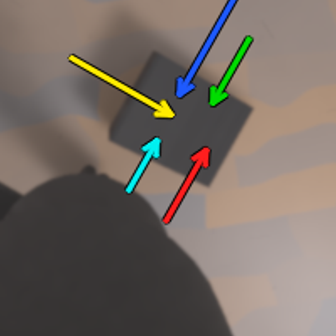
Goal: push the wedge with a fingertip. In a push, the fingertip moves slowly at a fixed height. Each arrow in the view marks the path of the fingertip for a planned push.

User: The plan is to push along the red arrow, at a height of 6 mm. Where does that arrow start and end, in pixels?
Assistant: From (166, 220) to (206, 150)

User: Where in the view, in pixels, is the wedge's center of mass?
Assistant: (168, 113)

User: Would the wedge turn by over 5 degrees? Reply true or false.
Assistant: true
